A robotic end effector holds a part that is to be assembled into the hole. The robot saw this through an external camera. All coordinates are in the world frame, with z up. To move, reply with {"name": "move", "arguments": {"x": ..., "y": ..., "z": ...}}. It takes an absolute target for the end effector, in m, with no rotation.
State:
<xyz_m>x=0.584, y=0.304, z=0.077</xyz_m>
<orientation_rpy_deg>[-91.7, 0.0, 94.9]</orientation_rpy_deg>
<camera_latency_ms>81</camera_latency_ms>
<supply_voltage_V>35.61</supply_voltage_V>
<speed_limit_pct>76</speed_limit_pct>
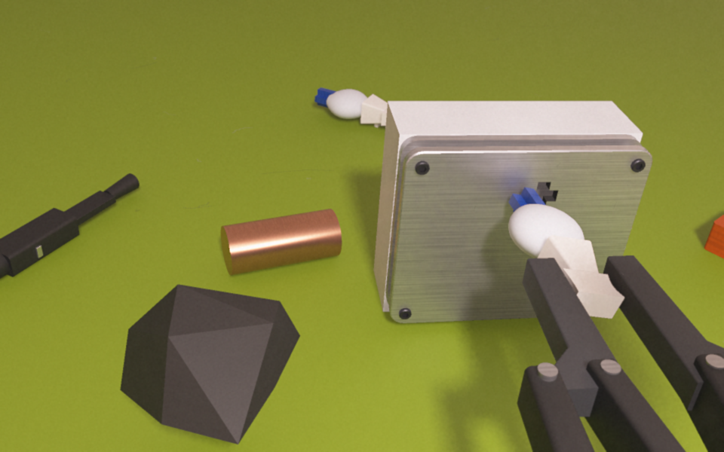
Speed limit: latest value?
76%
